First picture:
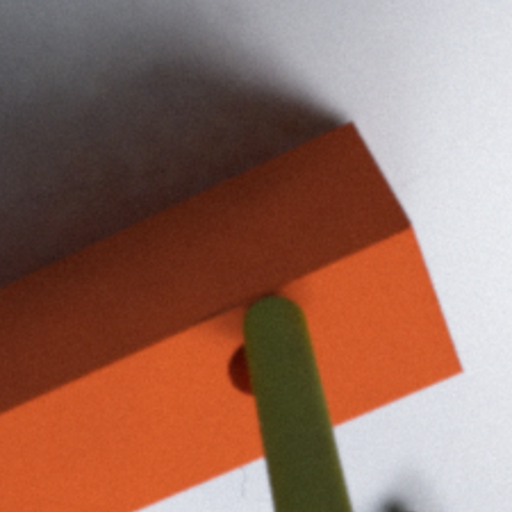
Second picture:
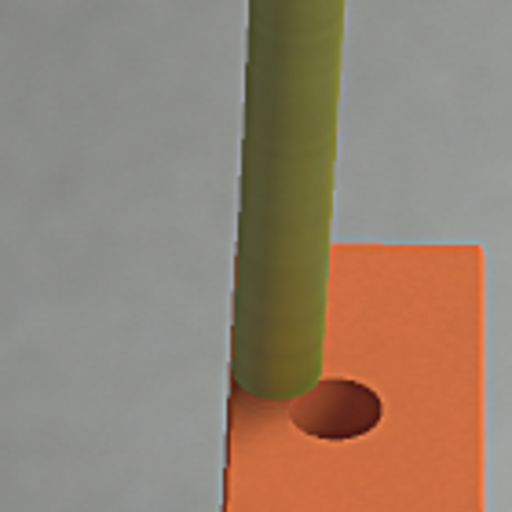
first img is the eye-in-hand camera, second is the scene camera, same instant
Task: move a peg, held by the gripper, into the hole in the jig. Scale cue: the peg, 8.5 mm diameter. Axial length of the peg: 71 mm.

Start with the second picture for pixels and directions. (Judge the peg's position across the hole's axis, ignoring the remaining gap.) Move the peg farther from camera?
No
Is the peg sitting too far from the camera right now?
Yes
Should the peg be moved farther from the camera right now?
No
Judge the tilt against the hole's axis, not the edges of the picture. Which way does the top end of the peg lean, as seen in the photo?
Right
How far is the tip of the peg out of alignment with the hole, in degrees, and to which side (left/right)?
2 degrees, left
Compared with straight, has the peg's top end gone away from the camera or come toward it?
Toward
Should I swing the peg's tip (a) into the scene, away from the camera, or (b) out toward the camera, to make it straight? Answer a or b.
b
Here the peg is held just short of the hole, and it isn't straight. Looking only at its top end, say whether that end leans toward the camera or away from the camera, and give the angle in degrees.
Toward the camera, 3°
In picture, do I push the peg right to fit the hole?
Yes
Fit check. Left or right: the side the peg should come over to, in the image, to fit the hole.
Right
